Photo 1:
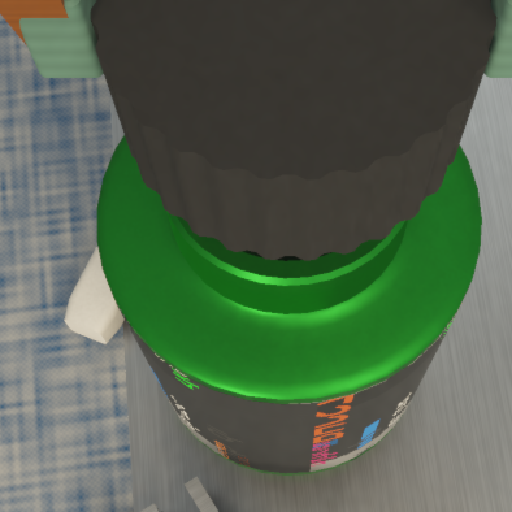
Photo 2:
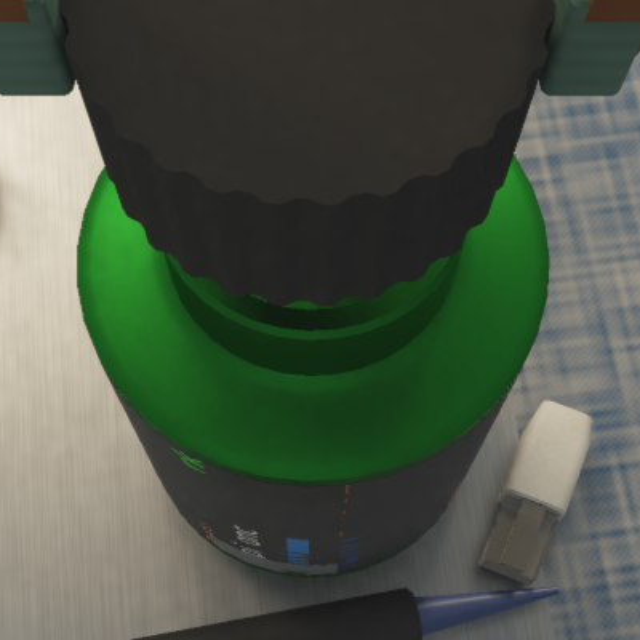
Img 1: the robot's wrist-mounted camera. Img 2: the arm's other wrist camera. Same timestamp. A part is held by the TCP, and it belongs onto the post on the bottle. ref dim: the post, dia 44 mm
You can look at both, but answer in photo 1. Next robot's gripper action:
Shift the part 0.08 cm to the left. Then slide it straight on.
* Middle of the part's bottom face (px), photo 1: (293, 105)
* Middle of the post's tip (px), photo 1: (288, 162)
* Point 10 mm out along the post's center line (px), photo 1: (288, 129)
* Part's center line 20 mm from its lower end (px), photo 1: (293, 13)
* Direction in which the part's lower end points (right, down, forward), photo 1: [0.00, 0.29, 0.96]
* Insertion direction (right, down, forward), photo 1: [0.00, 0.29, 0.96]
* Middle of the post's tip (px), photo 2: (313, 189)
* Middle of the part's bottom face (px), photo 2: (307, 117)
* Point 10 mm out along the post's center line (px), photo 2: (313, 147)
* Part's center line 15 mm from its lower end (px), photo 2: (307, 35)
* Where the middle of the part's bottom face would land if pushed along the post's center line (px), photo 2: (307, 188)
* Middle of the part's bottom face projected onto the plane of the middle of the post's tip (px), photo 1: (293, 162)
